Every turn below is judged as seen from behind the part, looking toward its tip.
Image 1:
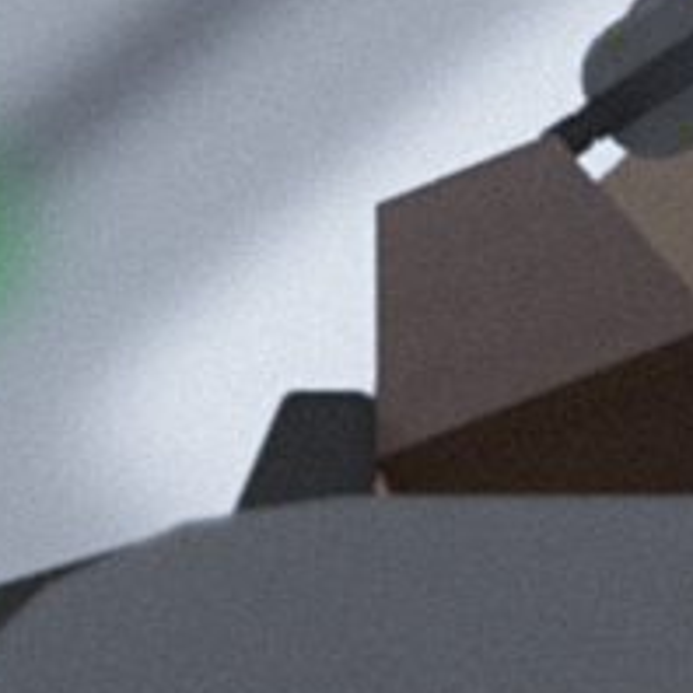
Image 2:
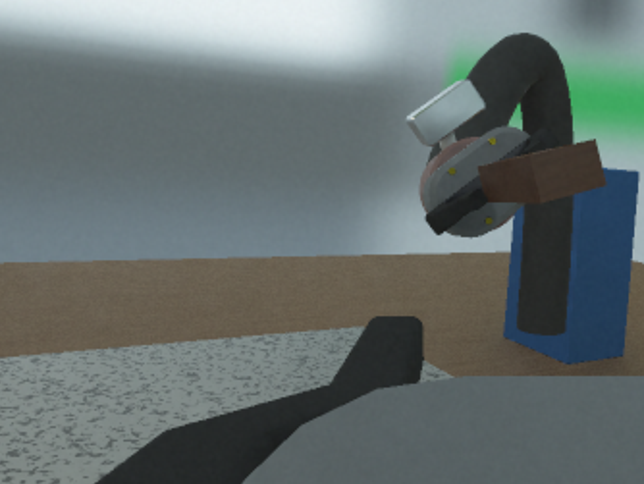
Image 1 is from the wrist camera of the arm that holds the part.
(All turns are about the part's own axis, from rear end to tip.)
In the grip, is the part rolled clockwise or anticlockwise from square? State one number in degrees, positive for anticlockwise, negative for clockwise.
22.3

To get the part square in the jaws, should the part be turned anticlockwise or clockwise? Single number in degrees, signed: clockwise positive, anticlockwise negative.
22.3
